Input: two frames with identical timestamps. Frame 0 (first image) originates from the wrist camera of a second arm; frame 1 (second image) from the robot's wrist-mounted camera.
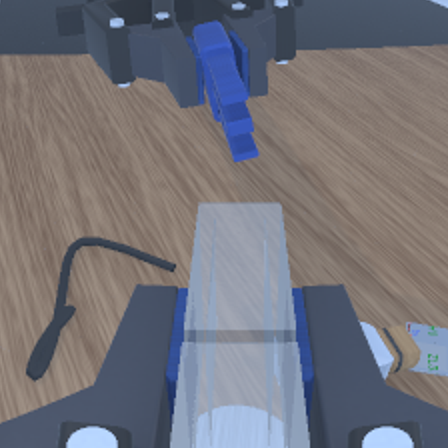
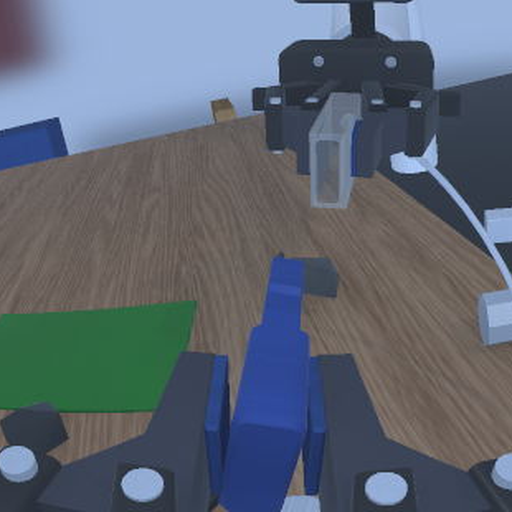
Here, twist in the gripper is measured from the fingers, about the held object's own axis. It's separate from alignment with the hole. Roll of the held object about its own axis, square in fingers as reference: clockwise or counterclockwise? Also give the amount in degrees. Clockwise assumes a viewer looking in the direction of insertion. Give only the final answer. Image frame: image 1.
clockwise, 7°
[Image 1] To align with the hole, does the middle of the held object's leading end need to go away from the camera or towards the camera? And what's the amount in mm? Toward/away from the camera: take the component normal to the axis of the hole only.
towards, 2.0 mm
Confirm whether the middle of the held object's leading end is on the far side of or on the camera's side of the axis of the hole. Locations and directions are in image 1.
far side
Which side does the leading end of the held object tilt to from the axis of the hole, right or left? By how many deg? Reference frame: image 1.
right, 10°
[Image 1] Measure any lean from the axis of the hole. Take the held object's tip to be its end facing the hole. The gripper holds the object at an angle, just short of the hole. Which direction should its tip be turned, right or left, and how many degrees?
Left, 10 degrees
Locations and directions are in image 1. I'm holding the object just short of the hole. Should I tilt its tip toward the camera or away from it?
Toward the camera.
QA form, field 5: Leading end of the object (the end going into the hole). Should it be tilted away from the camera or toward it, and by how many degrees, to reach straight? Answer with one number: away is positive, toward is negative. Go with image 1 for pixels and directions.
-5°
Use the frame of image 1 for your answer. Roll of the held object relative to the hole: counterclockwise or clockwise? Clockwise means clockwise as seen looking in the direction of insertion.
clockwise
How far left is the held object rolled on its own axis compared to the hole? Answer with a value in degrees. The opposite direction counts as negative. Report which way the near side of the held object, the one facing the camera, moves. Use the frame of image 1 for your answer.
10
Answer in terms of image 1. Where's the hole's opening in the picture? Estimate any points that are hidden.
(240, 272)
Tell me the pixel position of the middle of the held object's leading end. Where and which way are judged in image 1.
(240, 128)
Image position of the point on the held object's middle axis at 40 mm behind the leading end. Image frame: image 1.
(216, 67)
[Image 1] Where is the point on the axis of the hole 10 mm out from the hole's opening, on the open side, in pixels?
(240, 237)
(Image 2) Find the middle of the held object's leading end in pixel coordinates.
(281, 295)
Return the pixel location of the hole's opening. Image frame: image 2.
(327, 172)
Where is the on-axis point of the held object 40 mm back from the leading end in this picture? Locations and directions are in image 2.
(263, 437)
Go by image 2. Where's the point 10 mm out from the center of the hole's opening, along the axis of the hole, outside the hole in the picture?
(322, 186)
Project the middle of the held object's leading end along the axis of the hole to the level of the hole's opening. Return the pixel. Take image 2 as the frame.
(327, 178)
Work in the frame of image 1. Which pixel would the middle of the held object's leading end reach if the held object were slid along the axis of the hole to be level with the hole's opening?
(240, 282)
